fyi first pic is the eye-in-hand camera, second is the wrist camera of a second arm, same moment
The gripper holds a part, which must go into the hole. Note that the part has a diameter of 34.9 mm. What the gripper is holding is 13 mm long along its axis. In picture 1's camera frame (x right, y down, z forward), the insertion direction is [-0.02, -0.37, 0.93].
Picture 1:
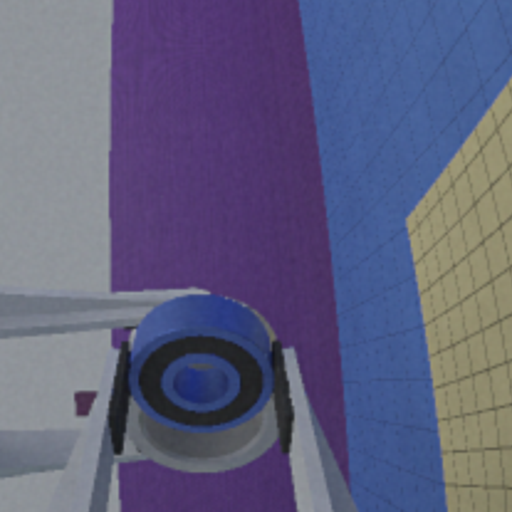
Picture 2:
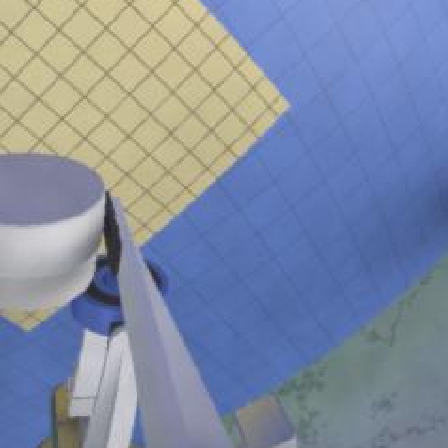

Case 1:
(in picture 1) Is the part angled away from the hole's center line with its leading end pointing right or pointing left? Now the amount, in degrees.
right, 1°

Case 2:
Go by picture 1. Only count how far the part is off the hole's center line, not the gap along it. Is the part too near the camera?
Yes

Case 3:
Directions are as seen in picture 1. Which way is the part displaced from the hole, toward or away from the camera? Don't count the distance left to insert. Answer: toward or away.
toward
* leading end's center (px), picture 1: [201, 350]
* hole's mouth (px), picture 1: [203, 422]
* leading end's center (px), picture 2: [120, 279]
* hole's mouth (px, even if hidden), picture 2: [24, 265]
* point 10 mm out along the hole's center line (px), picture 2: [24, 287]
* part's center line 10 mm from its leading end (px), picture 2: [117, 300]
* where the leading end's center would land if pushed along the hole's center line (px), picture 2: [122, 262]
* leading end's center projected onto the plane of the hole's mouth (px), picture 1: [201, 332]

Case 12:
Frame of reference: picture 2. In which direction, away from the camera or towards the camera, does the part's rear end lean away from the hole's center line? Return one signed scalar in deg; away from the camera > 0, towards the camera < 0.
-1
